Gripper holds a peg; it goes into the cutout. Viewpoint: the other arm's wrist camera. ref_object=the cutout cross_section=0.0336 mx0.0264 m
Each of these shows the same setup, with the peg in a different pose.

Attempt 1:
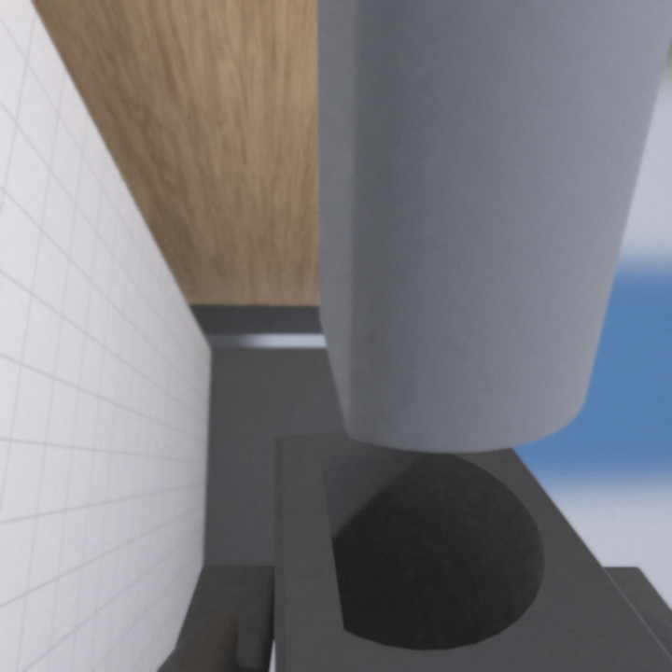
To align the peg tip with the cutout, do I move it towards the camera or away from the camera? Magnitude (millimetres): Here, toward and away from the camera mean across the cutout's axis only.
0.0 mm
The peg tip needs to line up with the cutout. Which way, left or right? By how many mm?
0.0 mm
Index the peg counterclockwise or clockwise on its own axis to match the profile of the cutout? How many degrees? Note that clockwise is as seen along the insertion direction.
0°
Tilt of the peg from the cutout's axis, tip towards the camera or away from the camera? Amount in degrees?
0°
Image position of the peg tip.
(416, 359)
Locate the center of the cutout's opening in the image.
(403, 520)

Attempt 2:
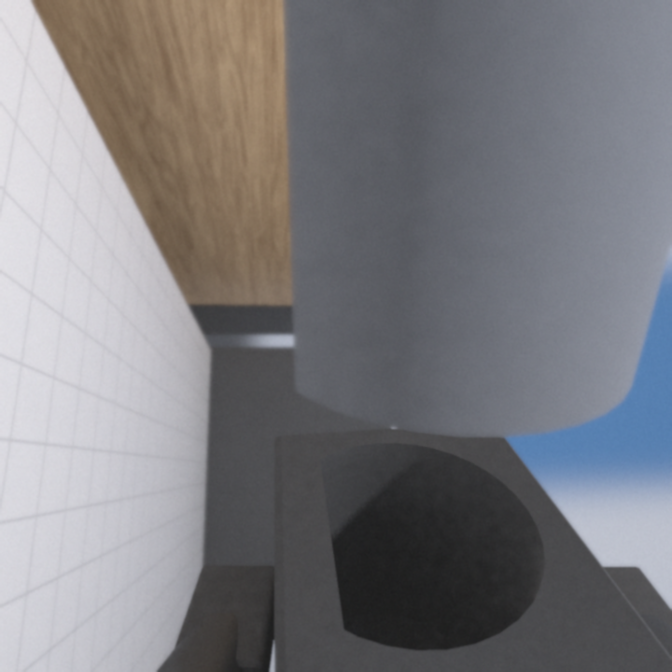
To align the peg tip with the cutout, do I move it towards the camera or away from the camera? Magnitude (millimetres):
4.2 mm away
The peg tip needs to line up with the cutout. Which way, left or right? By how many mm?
1.7 mm left
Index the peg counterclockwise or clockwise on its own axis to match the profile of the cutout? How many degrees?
22° counterclockwise
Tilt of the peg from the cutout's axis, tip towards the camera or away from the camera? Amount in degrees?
0°
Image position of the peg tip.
(435, 337)
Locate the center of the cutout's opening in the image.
(403, 520)

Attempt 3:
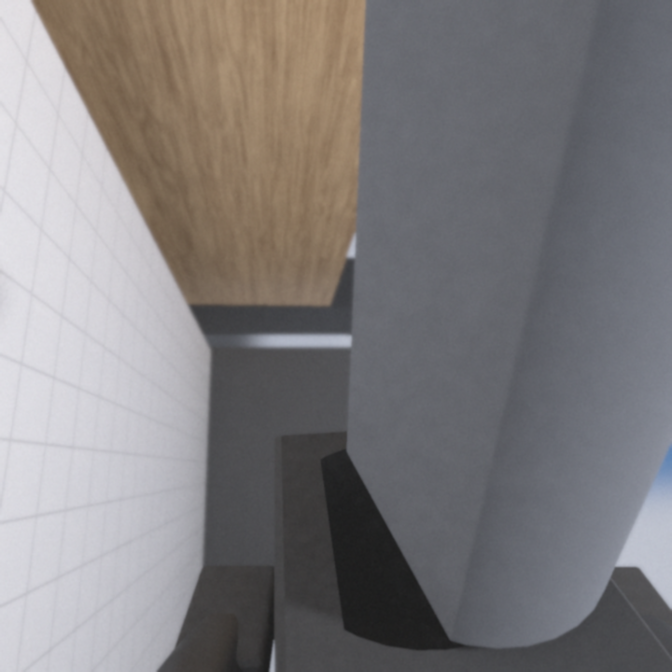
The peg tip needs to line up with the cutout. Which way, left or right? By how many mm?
6.4 mm left
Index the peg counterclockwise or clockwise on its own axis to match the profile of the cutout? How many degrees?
13° clockwise
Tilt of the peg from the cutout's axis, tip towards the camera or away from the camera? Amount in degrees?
5° away
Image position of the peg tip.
(457, 506)
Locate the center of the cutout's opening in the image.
(403, 520)

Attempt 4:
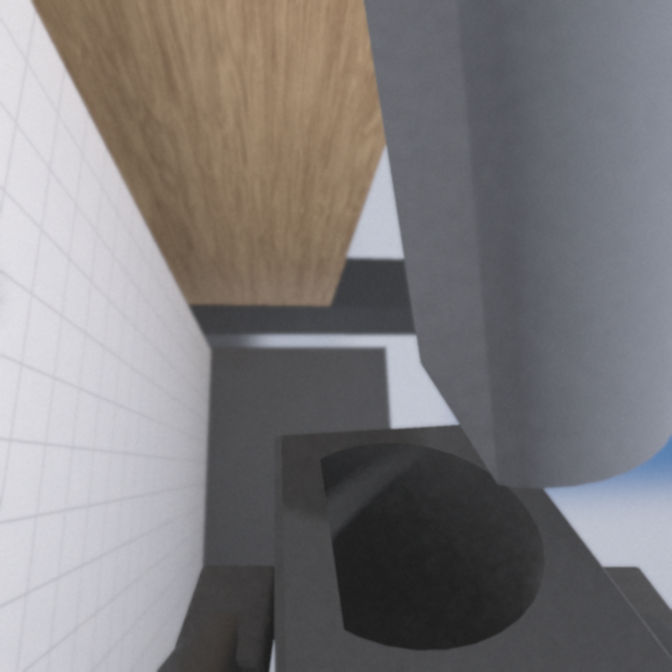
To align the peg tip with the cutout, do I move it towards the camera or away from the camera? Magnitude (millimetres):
12.1 mm towards
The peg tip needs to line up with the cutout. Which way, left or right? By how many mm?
12.3 mm left
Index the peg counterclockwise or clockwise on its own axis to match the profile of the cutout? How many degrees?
1° clockwise
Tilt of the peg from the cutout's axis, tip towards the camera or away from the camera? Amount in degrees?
7° away
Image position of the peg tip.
(520, 393)
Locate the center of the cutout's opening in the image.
(403, 520)

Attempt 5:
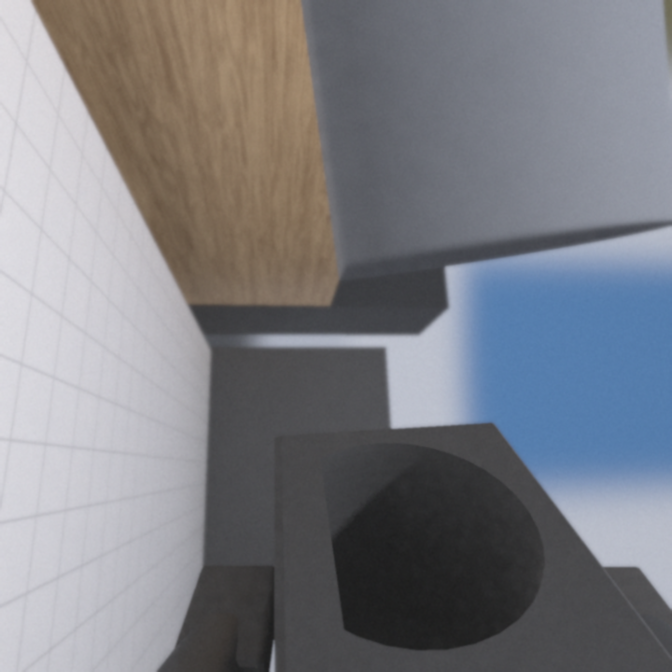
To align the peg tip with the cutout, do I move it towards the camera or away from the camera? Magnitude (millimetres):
5.6 mm away
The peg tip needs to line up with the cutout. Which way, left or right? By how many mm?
2.1 mm left
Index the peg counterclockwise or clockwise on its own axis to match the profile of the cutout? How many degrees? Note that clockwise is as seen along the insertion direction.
5° counterclockwise
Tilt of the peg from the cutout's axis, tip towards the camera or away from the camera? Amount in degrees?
16° towards
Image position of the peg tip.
(447, 260)
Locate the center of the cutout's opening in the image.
(403, 520)

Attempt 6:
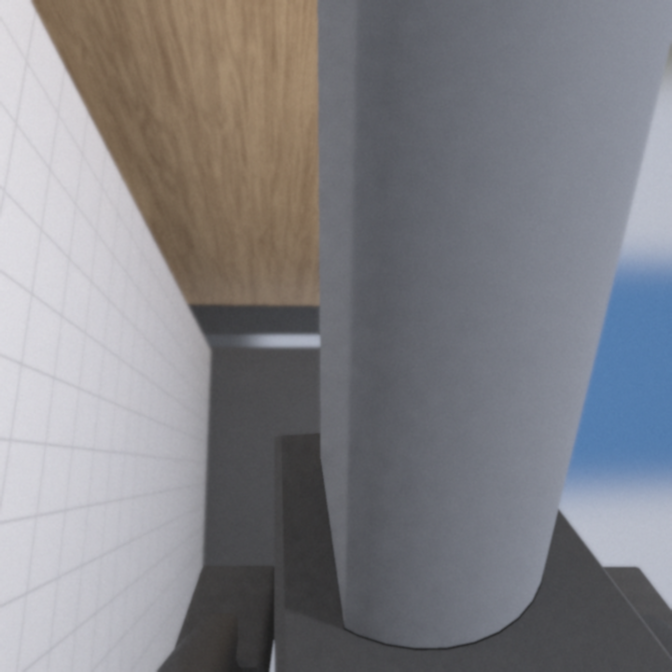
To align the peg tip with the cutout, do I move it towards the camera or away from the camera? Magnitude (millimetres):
0.0 mm
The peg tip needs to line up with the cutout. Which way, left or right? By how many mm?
0.0 mm
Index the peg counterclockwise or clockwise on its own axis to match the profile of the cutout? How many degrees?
0°
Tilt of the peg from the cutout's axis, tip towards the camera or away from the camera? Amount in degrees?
0°
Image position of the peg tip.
(403, 519)
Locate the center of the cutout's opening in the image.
(403, 520)

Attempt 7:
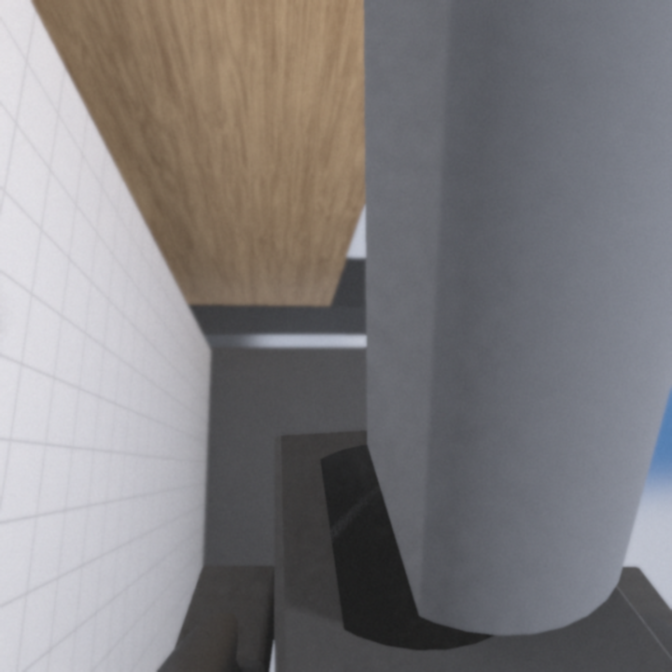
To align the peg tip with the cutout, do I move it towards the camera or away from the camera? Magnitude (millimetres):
0.2 mm away
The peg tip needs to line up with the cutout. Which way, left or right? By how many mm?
7.1 mm left
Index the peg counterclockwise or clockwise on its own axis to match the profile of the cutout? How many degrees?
0°
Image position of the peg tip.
(465, 502)
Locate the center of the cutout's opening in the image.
(403, 520)

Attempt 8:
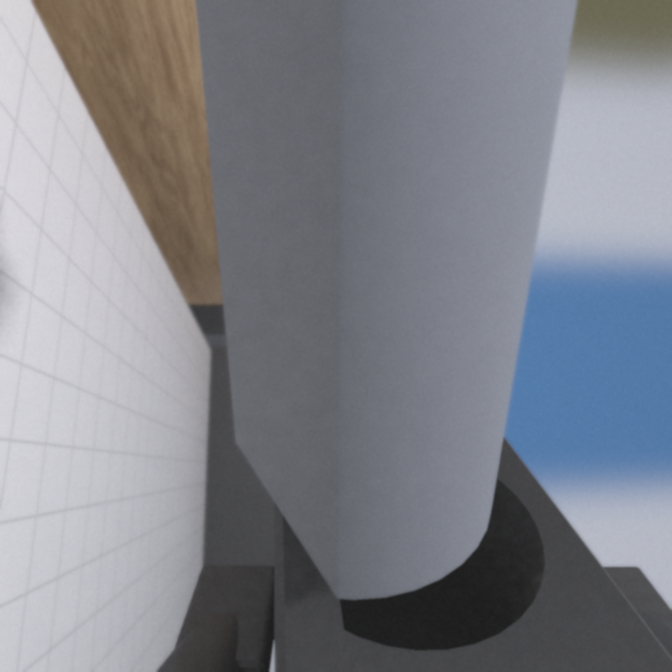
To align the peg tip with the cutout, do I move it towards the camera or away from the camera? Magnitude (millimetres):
1.2 mm away
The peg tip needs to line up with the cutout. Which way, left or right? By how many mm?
7.2 mm right
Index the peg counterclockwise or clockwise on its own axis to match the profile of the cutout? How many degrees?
23° clockwise
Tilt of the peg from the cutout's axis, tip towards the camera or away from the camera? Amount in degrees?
0°
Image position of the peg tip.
(348, 476)
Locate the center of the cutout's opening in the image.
(403, 520)
